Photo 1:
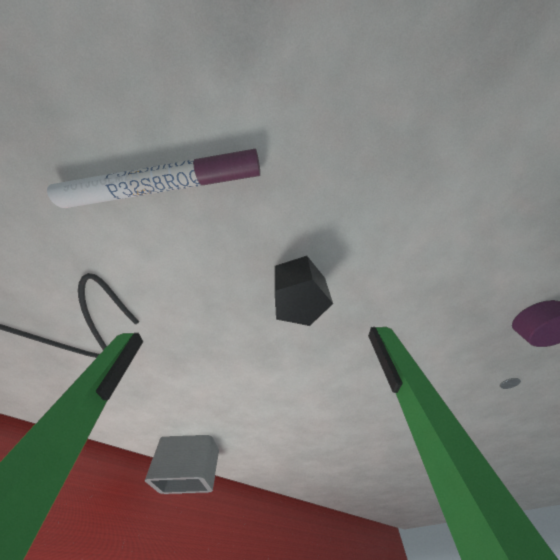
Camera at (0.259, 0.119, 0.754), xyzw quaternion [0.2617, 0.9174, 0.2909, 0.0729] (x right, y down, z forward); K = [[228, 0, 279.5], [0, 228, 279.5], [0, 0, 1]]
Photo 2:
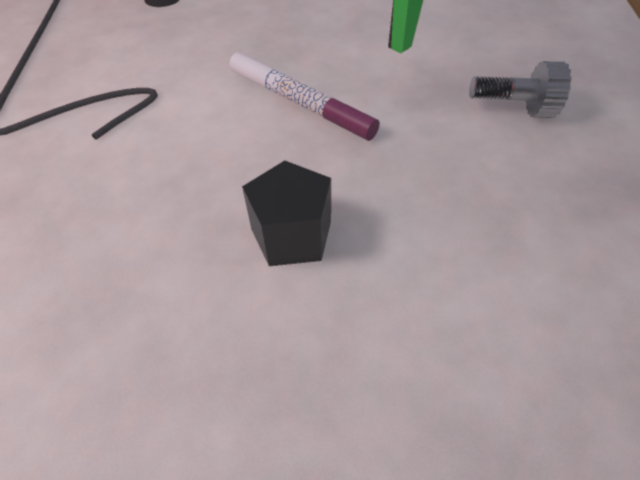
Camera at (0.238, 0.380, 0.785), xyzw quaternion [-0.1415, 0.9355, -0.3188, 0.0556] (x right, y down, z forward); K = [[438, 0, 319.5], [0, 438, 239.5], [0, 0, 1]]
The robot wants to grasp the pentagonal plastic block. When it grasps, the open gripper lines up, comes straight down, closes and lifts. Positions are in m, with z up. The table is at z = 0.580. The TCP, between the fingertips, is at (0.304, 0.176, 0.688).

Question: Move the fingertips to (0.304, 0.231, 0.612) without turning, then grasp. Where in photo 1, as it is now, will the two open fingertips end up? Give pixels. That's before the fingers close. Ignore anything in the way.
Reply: (243, 302) and (359, 299)

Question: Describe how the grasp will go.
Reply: It's held firmly, and lifts cleanly.
